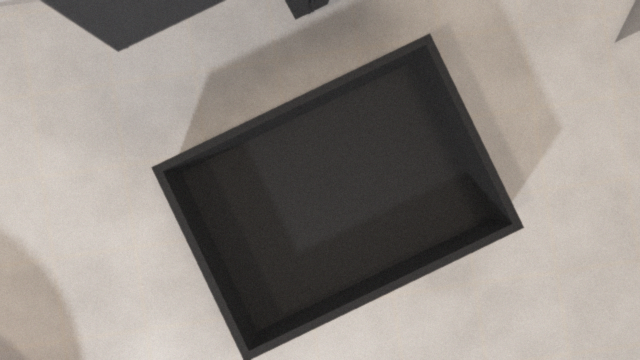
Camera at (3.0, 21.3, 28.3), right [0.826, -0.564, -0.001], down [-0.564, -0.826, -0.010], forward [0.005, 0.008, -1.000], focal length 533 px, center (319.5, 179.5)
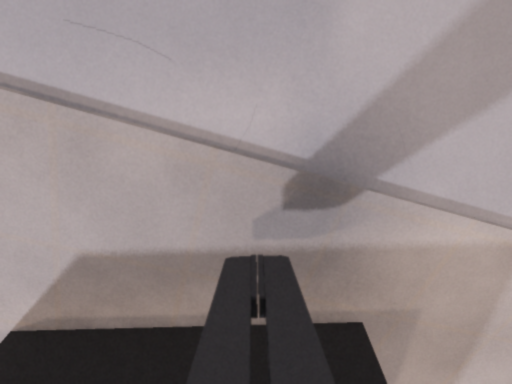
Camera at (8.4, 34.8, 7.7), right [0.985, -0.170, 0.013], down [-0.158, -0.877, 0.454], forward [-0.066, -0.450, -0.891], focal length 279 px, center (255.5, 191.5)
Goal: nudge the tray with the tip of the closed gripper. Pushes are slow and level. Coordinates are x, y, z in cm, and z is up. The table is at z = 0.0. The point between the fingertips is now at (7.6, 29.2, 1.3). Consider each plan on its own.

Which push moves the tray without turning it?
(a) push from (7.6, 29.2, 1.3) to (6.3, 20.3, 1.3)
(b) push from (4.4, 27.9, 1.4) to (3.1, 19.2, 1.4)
(b)
